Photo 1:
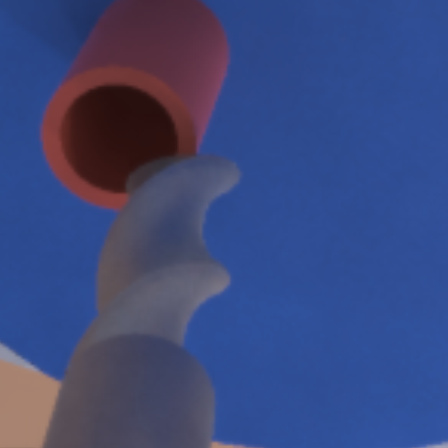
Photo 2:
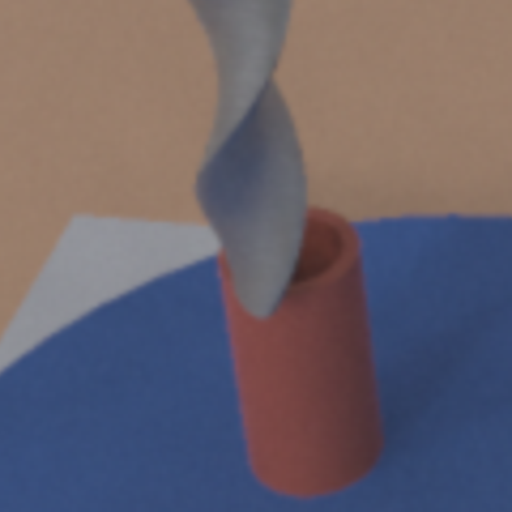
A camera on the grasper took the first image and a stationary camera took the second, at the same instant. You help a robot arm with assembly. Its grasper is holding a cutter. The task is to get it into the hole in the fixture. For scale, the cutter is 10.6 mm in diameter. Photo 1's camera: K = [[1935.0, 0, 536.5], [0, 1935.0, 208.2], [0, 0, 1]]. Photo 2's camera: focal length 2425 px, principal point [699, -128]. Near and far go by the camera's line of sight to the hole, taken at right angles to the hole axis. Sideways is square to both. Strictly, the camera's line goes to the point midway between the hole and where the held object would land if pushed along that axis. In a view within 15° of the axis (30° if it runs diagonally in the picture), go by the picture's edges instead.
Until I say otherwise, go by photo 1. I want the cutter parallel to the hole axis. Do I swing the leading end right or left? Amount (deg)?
right, 2°
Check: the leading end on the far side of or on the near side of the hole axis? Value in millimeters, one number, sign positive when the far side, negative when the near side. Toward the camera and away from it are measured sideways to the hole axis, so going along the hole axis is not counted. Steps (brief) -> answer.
Photo 1: leading end at [183, 179], hole at [119, 139]
Photo 2: leading end at [257, 281], hole at [289, 250]
Let g be the gap along the axis, d the offset away from photo 1's camera, and s the offset to the right in photo 1
s ≈ 6.8 mm
In photo 1 it looks 0.8 mm out along the axis: 0.38 g + 0.92 d - 0.05 s = 0.8
In photo 2 it looks -2.5 mm out along the axis: 0.78 g + 0.26 d - 0.56 s = -2.5
Solving: g = 1.5 mm, d = 0.6 mm
So: 0.6
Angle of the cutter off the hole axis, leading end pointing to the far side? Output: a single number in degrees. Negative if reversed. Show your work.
Leading end at [183, 179]
50 mm back along its center line: [137, 405]
If it were straight, that would be at [87, 443]
The difference has a component of 52.3 px to the near side
At about 12.81 px/mm, that's 52.3 / 12.81 = 4.1 mm
Its tail end leans asin(4.1 / 50) = 5° that way, so its leading end points to the far side
So: 5
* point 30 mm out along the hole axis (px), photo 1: [56, 271]
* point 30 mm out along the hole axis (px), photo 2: [254, 2]
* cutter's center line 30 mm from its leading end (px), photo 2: [240, 39]
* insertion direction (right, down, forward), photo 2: [0.02, 0.86, 0.51]
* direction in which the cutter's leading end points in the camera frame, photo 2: [-0.05, 0.83, 0.55]
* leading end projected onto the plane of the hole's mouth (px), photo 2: [259, 293]
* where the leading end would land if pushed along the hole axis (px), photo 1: [185, 173]
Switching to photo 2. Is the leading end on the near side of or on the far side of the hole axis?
near side
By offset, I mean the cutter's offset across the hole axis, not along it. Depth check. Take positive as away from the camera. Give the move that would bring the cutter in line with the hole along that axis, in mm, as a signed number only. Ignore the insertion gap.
+5.9
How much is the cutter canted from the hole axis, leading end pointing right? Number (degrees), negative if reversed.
-3
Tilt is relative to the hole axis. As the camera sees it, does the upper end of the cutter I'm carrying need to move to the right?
No
